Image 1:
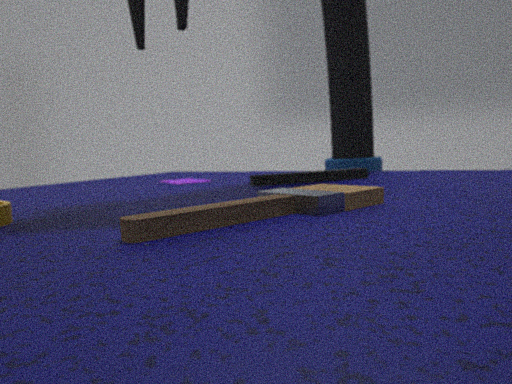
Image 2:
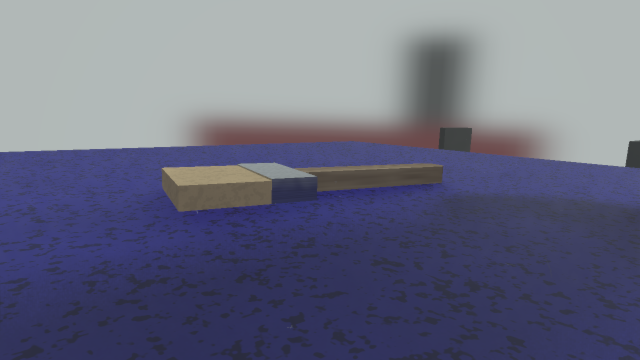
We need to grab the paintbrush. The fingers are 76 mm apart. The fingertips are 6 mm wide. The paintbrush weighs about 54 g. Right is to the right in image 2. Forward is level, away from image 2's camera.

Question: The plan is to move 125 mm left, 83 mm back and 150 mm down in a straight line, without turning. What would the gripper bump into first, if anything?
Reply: The table
